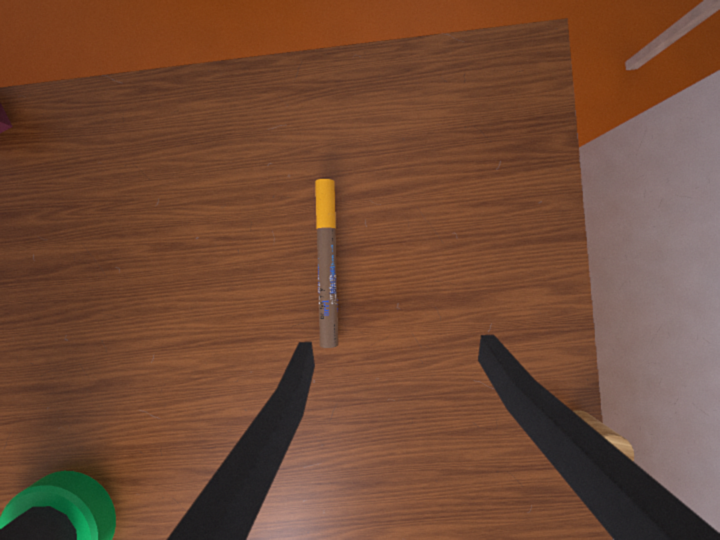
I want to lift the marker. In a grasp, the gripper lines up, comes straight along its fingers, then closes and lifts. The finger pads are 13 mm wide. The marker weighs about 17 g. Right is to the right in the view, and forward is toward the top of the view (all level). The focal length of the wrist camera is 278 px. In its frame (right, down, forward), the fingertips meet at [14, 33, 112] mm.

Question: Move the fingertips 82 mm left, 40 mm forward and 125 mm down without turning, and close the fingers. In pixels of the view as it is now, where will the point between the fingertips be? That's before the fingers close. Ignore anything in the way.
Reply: [284, 259]

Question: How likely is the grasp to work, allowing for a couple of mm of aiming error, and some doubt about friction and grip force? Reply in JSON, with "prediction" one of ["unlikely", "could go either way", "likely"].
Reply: {"prediction": "unlikely"}

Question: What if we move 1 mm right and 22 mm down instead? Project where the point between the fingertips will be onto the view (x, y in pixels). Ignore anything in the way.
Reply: [393, 337]

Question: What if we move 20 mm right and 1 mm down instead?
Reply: [444, 350]

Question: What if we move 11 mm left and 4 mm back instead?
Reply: [367, 360]

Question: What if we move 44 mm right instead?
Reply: [505, 352]
